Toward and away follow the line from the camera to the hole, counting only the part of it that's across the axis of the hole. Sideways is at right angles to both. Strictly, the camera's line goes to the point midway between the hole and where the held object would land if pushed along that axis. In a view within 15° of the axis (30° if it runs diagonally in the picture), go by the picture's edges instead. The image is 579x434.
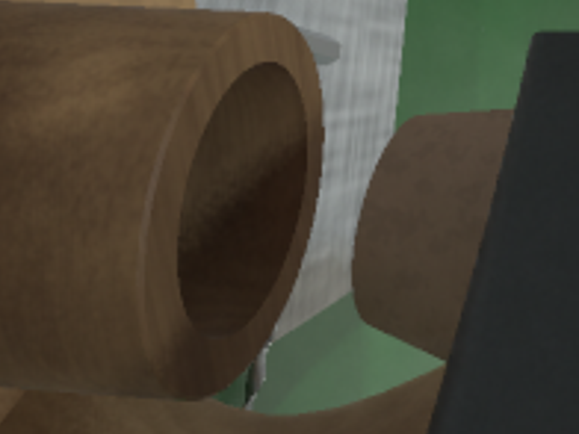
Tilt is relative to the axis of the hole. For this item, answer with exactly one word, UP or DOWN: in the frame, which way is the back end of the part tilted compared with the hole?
DOWN
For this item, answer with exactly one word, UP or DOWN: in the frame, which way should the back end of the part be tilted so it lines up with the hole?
UP
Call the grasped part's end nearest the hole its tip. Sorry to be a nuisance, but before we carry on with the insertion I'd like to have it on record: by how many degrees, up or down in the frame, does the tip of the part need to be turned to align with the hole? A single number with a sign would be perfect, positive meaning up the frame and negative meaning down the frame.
-5.5°
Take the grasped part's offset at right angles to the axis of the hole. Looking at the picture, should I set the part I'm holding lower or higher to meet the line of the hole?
higher
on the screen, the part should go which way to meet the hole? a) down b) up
b
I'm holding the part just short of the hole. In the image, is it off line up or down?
down
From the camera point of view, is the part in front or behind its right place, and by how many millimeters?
Behind, 1.6 mm
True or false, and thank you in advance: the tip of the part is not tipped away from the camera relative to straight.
False
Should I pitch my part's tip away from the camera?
No.
